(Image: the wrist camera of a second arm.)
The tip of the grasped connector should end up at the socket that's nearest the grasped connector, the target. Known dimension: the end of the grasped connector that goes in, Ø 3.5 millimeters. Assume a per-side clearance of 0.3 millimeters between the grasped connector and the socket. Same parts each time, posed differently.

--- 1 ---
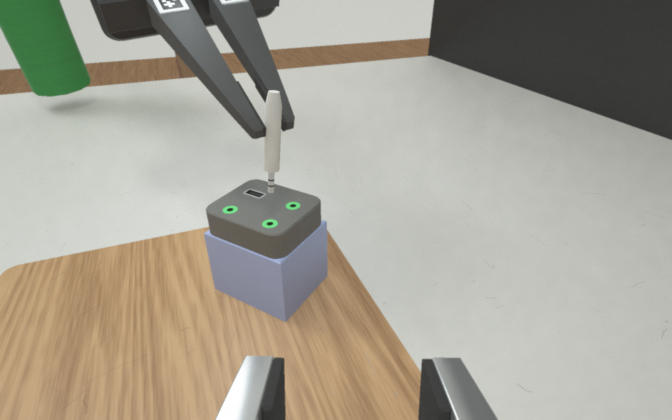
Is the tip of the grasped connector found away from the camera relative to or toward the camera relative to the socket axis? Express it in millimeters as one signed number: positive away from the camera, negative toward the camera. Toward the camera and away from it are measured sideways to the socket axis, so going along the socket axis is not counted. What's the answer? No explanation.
0.7
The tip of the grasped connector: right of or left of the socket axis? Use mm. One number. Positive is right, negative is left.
2.2
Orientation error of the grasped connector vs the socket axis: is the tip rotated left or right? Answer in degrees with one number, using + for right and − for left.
-6.5
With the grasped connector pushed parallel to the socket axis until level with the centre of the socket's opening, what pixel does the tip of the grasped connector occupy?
(273, 222)
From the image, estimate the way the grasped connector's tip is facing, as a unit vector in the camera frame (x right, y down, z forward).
[-0.10, 0.88, 0.47]

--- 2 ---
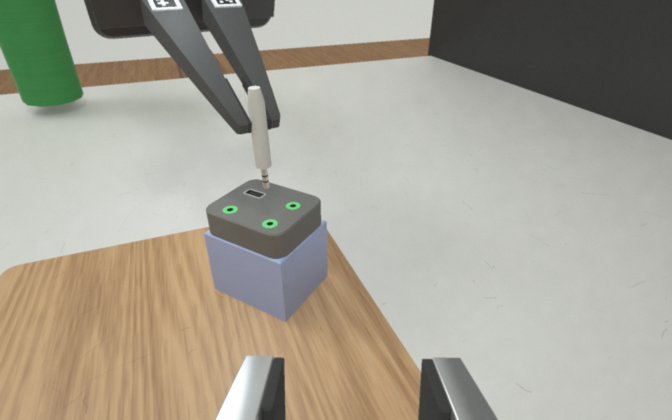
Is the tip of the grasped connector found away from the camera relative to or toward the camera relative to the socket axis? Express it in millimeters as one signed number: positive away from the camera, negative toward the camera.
0.3
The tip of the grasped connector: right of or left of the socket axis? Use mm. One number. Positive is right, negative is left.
0.0
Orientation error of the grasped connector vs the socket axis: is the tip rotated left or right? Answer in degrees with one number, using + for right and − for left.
1.0
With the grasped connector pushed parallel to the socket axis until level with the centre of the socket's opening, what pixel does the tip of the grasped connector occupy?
(269, 223)
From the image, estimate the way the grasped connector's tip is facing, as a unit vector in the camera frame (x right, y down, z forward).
[0.01, 0.82, 0.57]

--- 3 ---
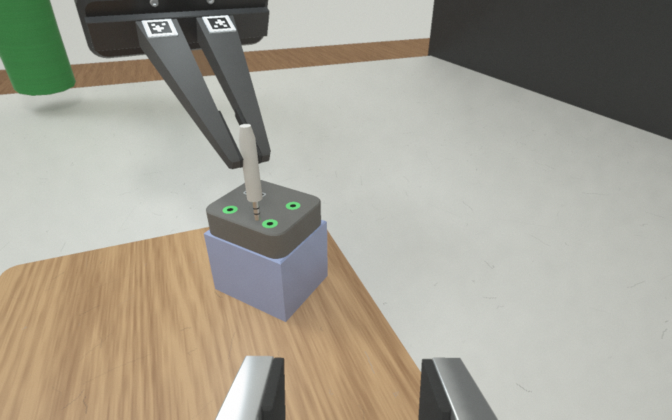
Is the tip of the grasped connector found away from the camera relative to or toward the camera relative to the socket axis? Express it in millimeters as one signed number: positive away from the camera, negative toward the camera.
-0.4
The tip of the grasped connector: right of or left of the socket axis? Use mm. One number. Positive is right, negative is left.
-6.7
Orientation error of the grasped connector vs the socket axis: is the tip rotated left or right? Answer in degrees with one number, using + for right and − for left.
0.7
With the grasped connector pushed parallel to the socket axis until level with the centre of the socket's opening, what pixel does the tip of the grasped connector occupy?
(258, 225)
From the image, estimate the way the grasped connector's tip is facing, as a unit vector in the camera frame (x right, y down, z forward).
[0.02, 0.87, 0.50]

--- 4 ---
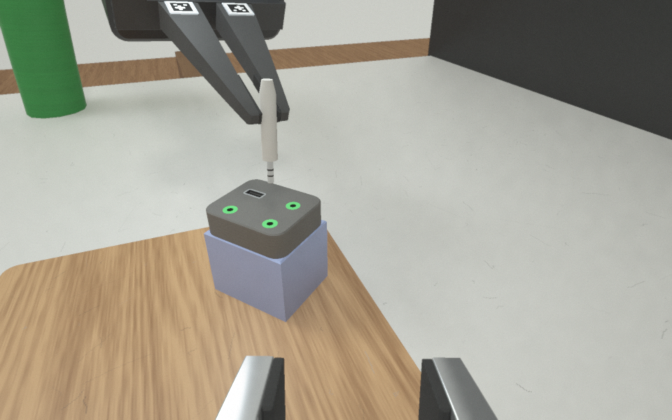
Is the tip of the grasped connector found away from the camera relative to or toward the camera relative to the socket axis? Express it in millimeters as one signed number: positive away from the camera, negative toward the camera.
3.6
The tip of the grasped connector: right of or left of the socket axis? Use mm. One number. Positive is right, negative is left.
2.8
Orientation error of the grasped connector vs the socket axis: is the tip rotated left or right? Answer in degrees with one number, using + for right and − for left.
-3.0
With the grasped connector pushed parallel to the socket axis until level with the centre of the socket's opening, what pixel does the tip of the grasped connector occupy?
(274, 219)
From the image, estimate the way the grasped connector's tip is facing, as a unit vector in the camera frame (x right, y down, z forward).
[-0.03, 0.90, 0.44]

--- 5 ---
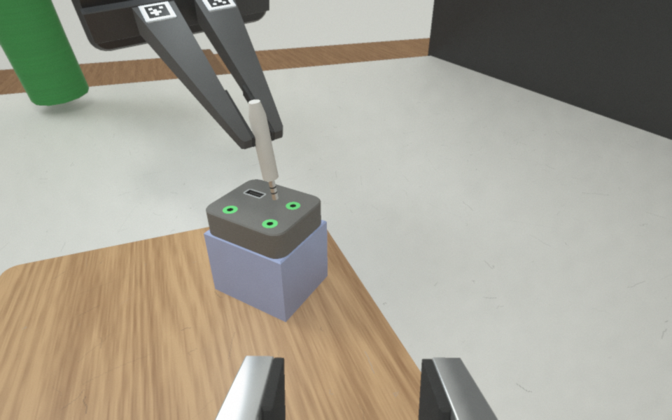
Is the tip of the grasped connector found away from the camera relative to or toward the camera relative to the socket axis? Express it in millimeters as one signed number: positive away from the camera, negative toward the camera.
-3.7
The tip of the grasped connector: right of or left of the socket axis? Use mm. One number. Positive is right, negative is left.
4.4
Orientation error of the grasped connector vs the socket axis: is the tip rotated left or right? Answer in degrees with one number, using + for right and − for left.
6.1
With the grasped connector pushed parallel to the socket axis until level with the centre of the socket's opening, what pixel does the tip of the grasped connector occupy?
(277, 226)
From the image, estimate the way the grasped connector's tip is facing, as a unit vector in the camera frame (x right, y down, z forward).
[0.10, 0.82, 0.57]

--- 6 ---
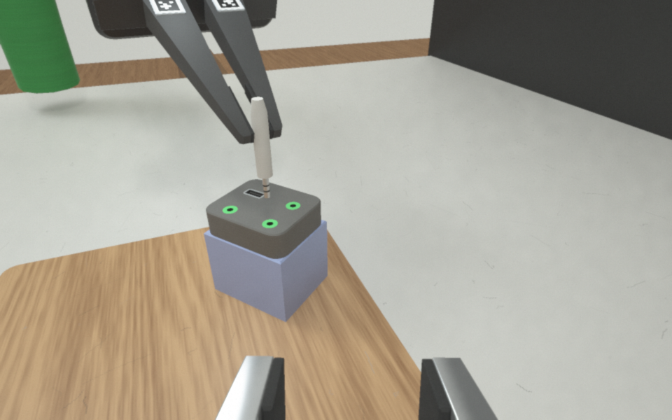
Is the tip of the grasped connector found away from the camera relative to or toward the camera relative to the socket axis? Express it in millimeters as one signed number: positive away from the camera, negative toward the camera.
0.0
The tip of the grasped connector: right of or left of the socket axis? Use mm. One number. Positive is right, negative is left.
0.0
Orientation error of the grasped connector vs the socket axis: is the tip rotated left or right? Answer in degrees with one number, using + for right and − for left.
0.0
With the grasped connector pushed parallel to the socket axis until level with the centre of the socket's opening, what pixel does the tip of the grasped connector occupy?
(269, 223)
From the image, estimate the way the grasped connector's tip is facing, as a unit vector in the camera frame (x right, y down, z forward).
[0.00, 0.85, 0.53]

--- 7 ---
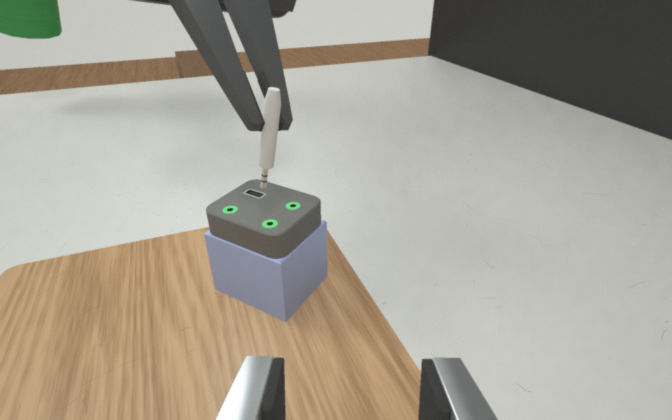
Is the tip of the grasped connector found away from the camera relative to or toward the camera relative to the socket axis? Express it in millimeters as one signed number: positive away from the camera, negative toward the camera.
2.9
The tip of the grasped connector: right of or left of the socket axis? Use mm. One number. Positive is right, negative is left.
-1.6
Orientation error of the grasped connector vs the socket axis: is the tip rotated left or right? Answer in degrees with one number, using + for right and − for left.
-10.5
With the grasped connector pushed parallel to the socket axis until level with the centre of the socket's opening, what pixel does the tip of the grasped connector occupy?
(266, 221)
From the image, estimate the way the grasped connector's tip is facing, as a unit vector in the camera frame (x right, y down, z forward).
[-0.19, 0.84, 0.51]

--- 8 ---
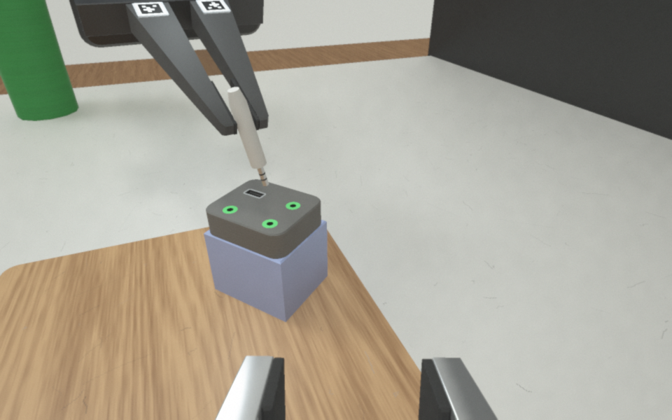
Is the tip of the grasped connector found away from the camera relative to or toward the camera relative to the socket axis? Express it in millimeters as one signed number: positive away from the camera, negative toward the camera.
0.0
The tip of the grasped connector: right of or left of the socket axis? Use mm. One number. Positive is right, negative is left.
0.0
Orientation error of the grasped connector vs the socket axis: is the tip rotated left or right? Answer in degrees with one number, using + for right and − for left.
10.9
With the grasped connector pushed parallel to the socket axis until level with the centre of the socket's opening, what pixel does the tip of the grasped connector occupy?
(269, 223)
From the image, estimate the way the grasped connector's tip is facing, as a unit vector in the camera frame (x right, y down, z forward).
[0.16, 0.76, 0.63]
